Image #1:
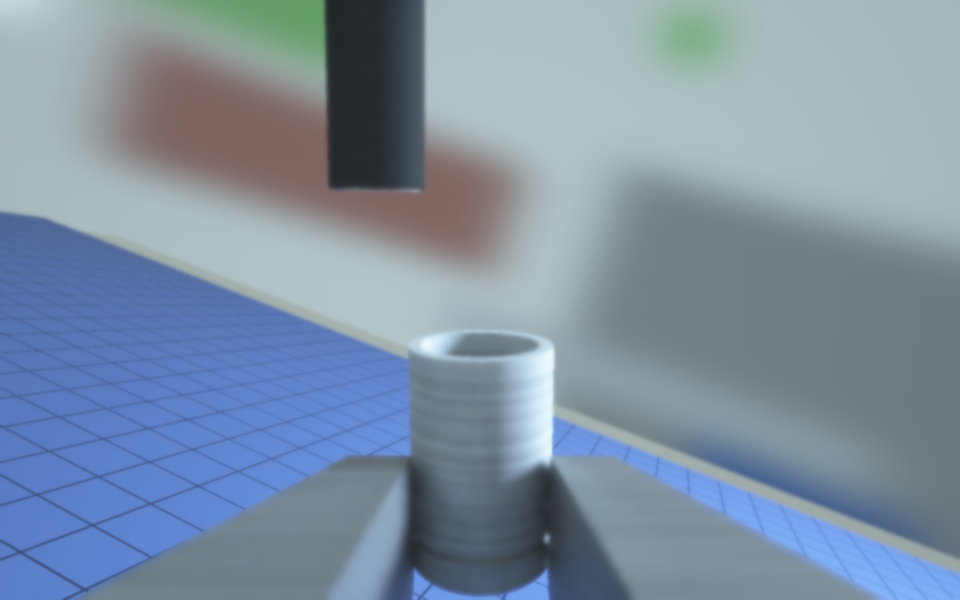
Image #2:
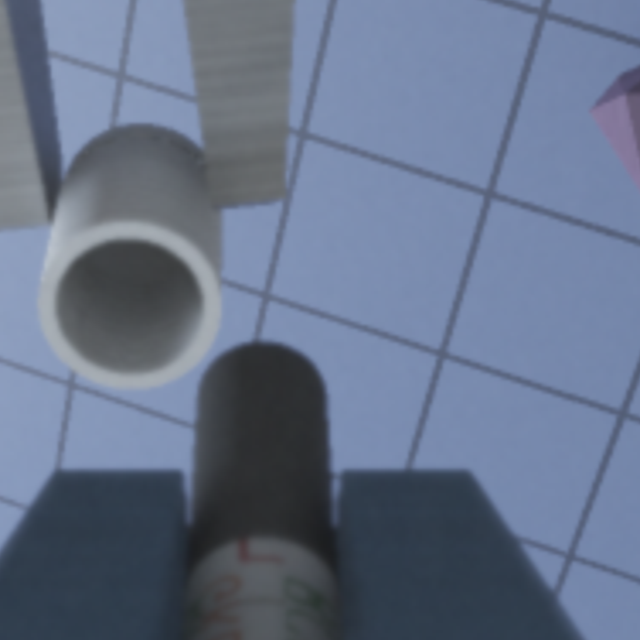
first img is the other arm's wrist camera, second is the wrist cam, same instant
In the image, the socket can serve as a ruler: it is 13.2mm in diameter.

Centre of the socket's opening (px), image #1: (480, 344)
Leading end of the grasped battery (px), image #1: (377, 191)
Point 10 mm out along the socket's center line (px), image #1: (480, 254)
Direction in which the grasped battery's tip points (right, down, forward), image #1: [-0.01, 0.99, 0.14]
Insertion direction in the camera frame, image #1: [0.00, 0.99, 0.14]
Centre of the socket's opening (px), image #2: (129, 307)
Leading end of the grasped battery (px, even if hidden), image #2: (262, 397)
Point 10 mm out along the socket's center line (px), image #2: (123, 358)
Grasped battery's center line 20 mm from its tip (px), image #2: (262, 528)
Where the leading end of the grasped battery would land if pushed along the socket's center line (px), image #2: (260, 307)
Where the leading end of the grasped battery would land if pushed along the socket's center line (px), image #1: (380, 341)

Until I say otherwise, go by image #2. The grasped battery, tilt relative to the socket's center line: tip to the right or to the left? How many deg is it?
1 degree right

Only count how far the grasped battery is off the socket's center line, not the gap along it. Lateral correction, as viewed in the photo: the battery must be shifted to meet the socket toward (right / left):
Left

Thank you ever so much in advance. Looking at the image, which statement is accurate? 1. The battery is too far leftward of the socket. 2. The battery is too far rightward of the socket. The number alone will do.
2
